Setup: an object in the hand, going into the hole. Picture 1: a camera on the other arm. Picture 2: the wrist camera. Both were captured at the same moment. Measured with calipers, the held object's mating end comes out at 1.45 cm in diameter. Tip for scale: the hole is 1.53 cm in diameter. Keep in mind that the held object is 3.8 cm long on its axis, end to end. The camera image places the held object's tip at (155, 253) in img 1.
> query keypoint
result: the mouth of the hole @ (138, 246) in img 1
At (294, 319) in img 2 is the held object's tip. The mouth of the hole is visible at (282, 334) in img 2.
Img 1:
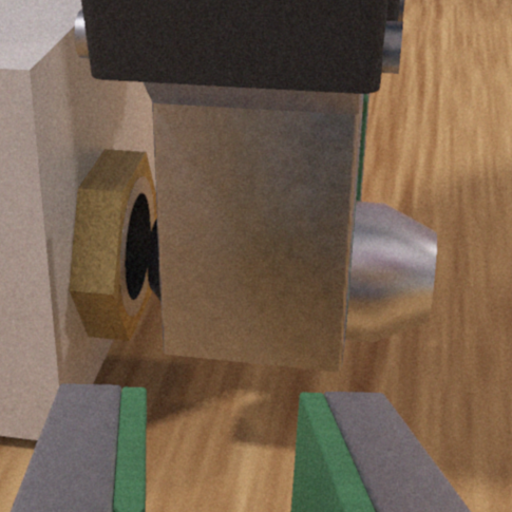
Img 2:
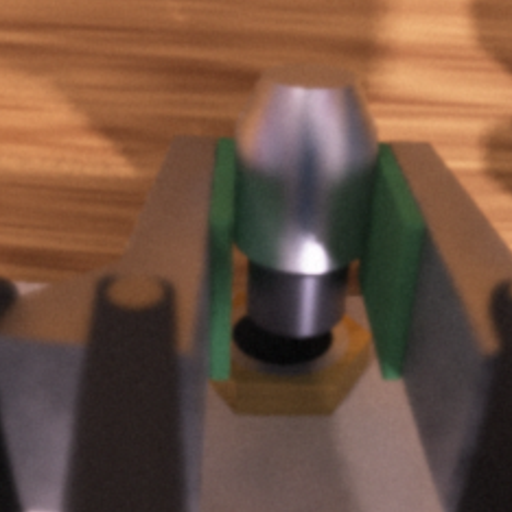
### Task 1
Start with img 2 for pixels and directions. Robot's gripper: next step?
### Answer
Shift the object 2 mm left. Then push it straight in.
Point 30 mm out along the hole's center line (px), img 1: (352, 264)
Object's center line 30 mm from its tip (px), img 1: (373, 272)
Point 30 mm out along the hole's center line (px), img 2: (293, 151)
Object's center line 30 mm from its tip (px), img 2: (307, 131)
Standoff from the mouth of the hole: 3 mm
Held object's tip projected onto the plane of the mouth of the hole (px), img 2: (293, 335)
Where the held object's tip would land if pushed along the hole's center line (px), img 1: (135, 252)
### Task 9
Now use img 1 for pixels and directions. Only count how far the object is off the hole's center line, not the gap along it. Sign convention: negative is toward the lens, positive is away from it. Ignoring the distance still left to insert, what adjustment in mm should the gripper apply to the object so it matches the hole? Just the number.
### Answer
1
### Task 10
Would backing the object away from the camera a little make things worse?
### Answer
No
